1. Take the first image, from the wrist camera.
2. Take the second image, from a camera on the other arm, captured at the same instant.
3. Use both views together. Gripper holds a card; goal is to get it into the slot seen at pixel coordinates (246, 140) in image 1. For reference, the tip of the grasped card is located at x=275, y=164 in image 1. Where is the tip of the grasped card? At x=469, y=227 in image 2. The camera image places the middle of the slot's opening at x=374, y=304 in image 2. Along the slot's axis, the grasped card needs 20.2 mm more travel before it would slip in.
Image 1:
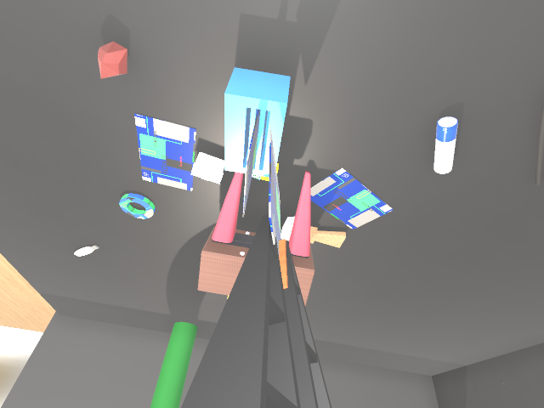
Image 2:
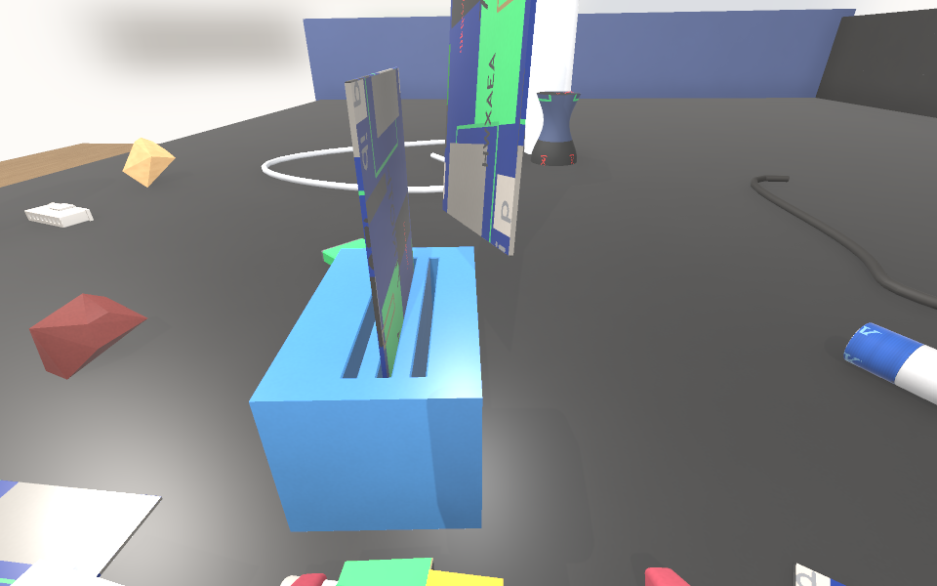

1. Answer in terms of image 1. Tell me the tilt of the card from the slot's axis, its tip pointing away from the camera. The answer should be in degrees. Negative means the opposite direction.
11
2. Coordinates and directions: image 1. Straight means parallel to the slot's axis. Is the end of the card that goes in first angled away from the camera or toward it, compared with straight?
away
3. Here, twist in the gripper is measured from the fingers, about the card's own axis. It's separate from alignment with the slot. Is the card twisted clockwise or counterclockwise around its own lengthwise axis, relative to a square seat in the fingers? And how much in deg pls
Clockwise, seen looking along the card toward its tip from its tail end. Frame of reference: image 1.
Clockwise, 17 deg
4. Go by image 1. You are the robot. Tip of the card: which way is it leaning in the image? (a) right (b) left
b
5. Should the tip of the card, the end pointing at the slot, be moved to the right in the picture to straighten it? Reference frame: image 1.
Yes
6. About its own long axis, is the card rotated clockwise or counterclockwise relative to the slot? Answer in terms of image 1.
Counterclockwise
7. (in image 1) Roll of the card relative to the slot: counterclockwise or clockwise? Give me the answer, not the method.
Counterclockwise
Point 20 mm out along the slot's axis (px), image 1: x=242, y=158
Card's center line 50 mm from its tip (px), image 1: x=275, y=210
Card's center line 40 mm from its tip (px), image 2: x=481, y=25
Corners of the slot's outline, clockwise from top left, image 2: x=385, y=258, x=394, y=258, x=356, y=377, x=341, y=377
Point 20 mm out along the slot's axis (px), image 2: x=364, y=228
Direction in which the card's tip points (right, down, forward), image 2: [-0.06, 0.95, 0.31]
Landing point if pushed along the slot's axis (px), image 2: x=470, y=305
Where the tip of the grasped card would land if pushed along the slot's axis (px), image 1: x=277, y=146
